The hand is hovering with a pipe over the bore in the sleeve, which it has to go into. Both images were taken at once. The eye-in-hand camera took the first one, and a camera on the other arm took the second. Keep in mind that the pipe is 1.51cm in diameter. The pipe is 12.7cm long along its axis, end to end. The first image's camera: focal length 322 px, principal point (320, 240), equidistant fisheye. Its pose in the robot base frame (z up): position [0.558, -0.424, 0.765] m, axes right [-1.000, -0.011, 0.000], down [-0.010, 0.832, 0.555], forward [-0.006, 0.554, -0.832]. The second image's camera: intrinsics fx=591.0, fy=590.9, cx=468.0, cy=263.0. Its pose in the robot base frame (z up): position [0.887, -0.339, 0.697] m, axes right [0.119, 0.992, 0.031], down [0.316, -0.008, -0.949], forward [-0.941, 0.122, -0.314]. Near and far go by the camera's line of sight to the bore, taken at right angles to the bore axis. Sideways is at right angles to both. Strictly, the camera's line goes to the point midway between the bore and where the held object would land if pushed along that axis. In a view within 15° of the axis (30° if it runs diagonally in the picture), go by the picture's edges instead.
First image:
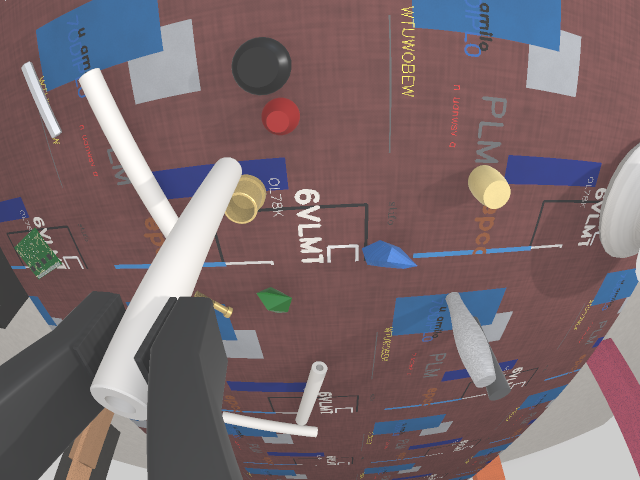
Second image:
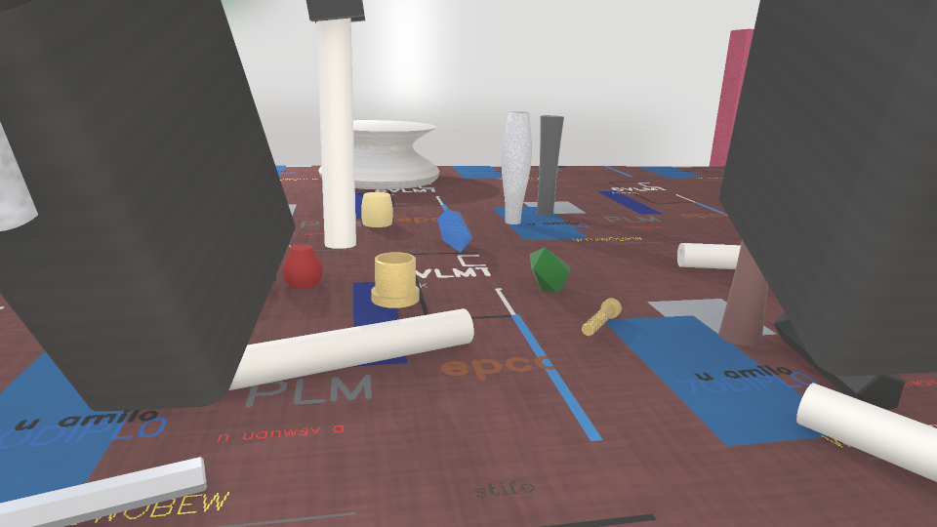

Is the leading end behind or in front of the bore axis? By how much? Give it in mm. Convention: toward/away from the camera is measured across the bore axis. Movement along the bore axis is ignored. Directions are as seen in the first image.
21.3 mm in front

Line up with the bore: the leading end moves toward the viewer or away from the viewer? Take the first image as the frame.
away

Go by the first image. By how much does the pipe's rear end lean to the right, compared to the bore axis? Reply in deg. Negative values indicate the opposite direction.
2

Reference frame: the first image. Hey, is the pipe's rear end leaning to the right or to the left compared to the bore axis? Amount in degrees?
2° right

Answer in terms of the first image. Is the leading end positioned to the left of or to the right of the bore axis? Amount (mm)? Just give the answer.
15.9 mm left

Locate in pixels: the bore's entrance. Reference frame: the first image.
(239, 208)

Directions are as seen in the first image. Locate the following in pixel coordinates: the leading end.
(227, 170)

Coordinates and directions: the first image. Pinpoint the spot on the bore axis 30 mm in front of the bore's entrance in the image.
(227, 237)

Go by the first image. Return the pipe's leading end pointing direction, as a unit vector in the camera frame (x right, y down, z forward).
[-0.04, -0.56, 0.83]

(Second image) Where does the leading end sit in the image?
(340, 244)

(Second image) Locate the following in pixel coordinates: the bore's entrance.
(395, 258)

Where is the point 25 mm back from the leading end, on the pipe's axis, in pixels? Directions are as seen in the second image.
(339, 193)

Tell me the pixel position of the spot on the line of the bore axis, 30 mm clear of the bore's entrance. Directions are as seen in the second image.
(394, 199)

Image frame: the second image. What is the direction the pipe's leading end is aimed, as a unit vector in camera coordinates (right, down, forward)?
[-0.03, 0.96, 0.28]

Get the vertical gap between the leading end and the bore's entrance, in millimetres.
7.7

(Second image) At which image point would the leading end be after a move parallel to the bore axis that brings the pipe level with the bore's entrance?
(341, 259)

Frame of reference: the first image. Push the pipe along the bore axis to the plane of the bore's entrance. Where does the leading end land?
(231, 165)

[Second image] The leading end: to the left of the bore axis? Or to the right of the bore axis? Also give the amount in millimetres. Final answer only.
26.6 mm left

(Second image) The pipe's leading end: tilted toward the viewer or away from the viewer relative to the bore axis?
toward

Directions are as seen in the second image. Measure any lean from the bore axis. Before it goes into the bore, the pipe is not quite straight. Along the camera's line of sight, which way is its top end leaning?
Away from the camera

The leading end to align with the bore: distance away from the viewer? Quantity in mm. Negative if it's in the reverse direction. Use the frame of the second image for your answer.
0.7
